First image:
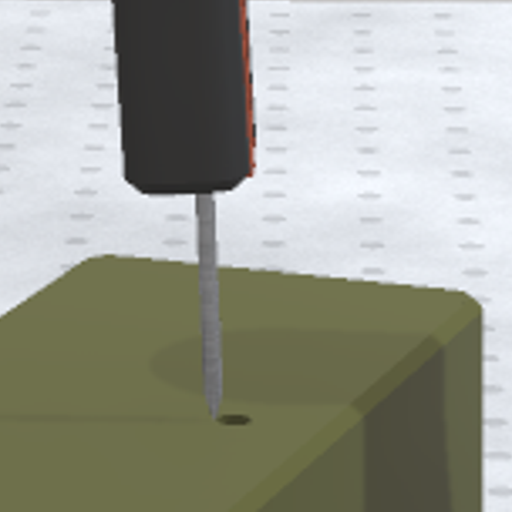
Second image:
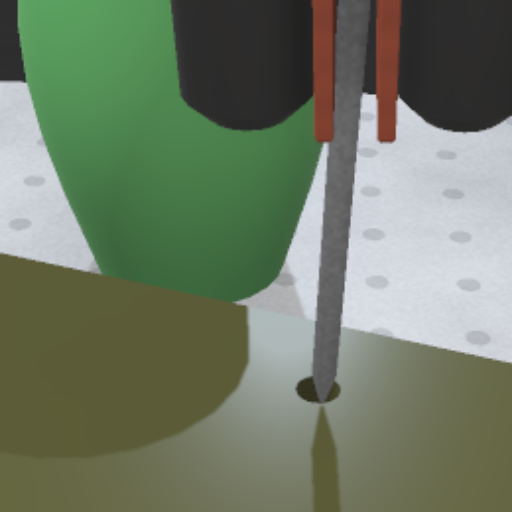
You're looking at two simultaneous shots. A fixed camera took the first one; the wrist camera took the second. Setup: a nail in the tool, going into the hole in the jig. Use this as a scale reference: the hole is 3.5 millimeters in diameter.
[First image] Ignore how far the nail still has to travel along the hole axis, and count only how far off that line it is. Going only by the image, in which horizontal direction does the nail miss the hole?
Leftward
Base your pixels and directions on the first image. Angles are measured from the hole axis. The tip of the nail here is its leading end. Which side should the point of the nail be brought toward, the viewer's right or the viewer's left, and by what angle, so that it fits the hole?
The viewer's left, 2°
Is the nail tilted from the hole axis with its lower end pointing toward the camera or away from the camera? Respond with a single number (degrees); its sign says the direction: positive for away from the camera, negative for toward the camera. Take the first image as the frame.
2
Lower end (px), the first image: (214, 418)
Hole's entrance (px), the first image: (234, 419)
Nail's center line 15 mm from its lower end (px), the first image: (208, 271)
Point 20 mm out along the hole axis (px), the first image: (233, 221)
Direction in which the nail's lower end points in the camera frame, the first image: [0.06, 0.98, 0.18]
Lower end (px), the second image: (321, 402)
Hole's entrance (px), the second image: (318, 389)
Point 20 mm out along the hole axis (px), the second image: (328, 140)
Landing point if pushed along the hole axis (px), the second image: (321, 404)
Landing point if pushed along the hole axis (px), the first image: (214, 420)
